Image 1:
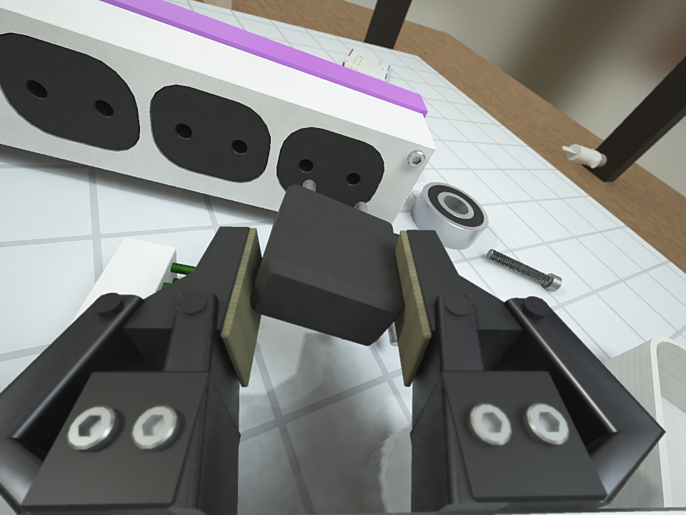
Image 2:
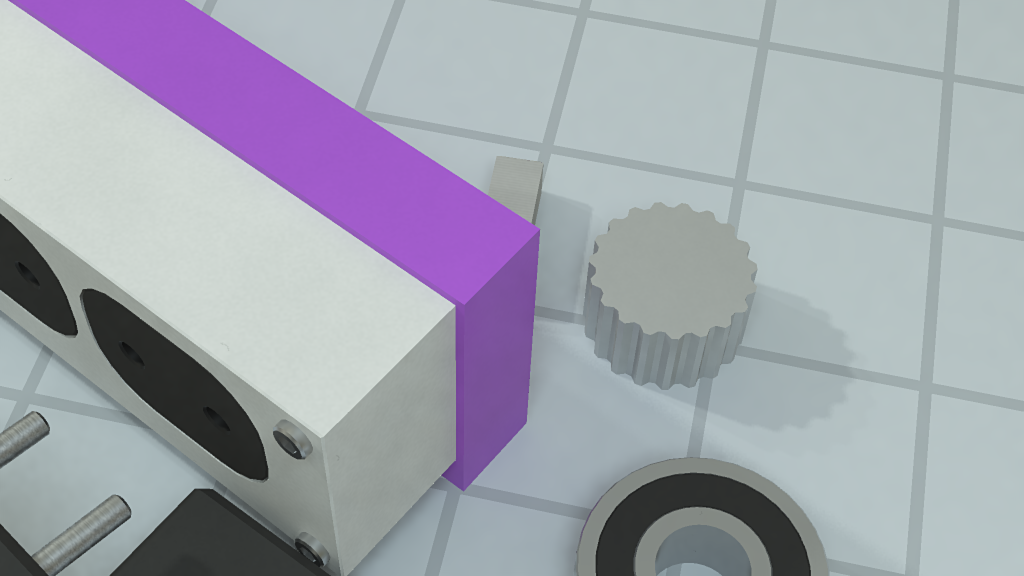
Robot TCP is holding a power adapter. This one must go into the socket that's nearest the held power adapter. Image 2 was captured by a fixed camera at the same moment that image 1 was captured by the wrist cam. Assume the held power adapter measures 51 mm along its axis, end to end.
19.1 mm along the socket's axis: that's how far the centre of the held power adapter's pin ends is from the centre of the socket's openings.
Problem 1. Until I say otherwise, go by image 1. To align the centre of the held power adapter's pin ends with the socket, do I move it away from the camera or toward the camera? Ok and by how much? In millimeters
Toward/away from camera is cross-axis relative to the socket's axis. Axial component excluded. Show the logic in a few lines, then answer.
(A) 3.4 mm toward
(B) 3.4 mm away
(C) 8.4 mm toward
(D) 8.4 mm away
Image 1: tip at [335, 195], socket at [330, 173]
Image 2: tip at [83, 462], socket at [173, 387]
Let g be the gap along the axis, d the offset away from image 1's camera, and s the offset to the right in image 1
s ≈ 2.2 mm
In image 1 it looks 7.4 mm out along the axis: 0.54 g + 0.84 d - 0.01 s = 7.4
In image 2 it looks 17.2 mm out along the axis: 0.96 g + 0.2 d - 0.2 s = 17.2
Solving: g = 19.1 mm, d = -3.4 mm
Answer: B
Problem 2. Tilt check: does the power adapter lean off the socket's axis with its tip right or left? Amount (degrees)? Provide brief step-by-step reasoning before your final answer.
Tip at [335, 195]
50 mm back along its center line: [325, 309]
If it were straight, that would be at [334, 323]
The difference has a component of 9.5 px left
At about 4.34 px/mm, that's 9.5 / 4.34 = 2.2 mm
Its tail end leans asin(2.2 / 50) = 3° that way, so its tip points right
Answer: right, 3°
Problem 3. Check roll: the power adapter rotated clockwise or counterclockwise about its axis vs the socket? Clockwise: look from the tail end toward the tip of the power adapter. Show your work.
Across its tip, its midline runs from [303, 182] to [366, 208]
Matched to the socket, that would run from [302, 185] to [367, 205]
So it's rolled about 6° clockwise
Answer: clockwise
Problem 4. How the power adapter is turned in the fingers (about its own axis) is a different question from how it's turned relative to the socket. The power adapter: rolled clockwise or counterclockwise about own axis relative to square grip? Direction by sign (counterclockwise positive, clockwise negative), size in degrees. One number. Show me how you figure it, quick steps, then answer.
Across its tip, its midline runs from [303, 182] to [366, 208]
Square in the fingers, that would run from [301, 194] to [369, 197]
So it's rolled about 22° clockwise
Answer: -22
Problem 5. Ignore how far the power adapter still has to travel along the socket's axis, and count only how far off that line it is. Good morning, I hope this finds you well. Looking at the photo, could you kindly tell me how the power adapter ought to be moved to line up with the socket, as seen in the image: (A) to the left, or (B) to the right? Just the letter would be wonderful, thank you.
A
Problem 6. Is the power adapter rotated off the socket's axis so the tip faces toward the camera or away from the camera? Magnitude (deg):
away, 6°
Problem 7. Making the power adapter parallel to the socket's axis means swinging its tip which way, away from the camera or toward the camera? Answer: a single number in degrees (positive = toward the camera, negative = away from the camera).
6
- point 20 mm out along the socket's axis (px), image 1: [329, 205]
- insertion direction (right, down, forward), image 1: [-0.01, -0.73, 0.68]
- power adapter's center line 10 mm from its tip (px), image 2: [27, 502]
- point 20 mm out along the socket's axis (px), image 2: [78, 474]
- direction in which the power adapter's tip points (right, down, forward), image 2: [0.67, -0.54, 0.51]
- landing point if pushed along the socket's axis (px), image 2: [175, 378]
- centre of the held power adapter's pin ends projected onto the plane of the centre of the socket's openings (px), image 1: [336, 165]
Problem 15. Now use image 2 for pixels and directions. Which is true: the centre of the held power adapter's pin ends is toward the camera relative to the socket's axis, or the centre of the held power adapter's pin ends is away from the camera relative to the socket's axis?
toward
